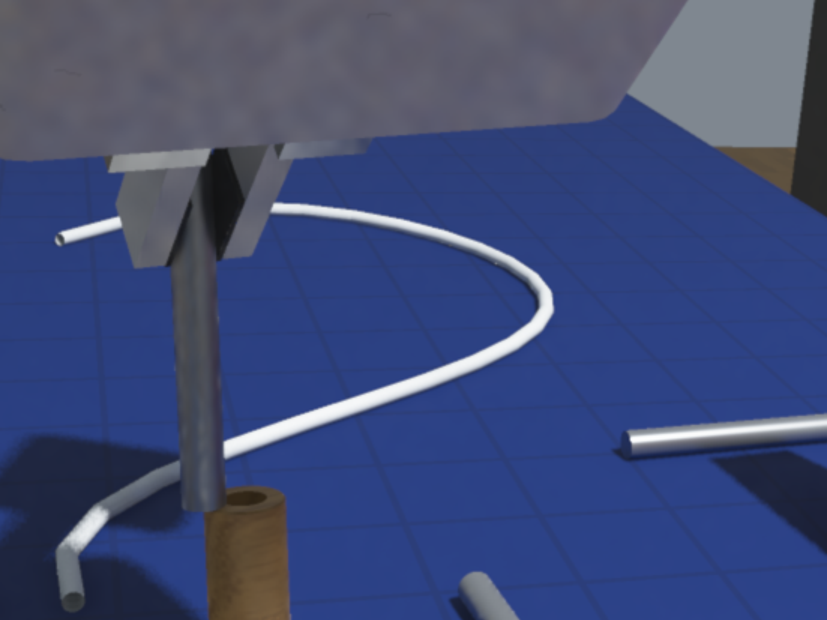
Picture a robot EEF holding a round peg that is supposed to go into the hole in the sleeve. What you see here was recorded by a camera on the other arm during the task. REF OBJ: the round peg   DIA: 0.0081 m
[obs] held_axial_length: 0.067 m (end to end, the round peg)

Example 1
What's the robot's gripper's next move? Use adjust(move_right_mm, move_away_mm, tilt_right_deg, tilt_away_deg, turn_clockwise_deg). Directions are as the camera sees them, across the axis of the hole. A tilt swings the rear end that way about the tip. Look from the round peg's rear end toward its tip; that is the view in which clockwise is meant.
adjust(7.3, 2.2, 0, 0, 0)
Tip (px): (204, 504)
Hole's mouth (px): (244, 498)
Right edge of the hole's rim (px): (267, 496)
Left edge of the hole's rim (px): (221, 500)
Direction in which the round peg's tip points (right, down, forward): [0.00, 0.98, 0.20]
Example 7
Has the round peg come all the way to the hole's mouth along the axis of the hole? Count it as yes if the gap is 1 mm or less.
Yes
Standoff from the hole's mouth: 0.2 mm
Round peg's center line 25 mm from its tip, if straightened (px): (198, 372)
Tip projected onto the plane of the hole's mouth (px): (204, 505)
